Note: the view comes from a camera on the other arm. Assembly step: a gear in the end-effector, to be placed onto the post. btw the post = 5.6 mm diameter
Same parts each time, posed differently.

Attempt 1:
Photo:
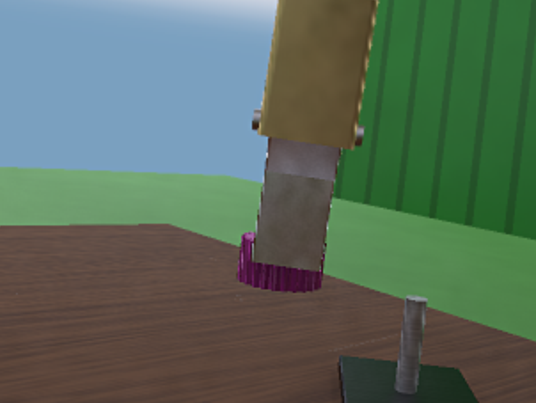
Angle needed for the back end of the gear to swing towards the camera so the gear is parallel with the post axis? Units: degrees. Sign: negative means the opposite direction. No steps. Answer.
0
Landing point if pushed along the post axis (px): (278, 283)
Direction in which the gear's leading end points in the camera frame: [-0.12, 0.99, -0.01]
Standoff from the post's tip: 0.4 mm

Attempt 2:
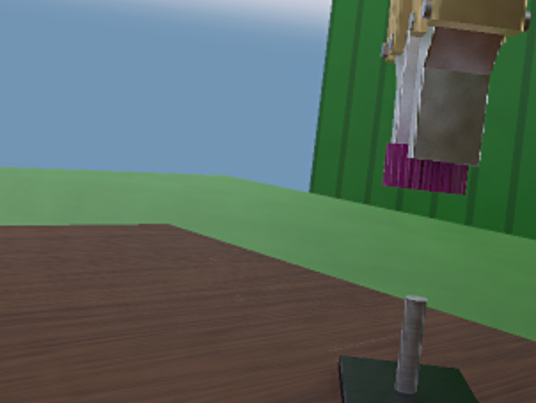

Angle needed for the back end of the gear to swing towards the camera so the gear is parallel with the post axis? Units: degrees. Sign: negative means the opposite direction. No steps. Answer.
3
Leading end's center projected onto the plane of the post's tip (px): (410, 296)
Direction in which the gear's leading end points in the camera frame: [-0.11, 0.99, -0.07]
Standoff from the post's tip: 27.1 mm

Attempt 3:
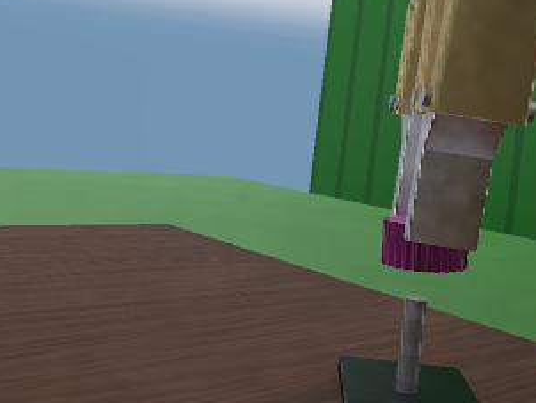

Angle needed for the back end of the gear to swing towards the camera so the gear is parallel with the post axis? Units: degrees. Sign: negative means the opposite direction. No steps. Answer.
-1
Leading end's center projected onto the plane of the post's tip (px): (419, 302)
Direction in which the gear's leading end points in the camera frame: [-0.05, 1.00, 0.00]
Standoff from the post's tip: 9.4 mm
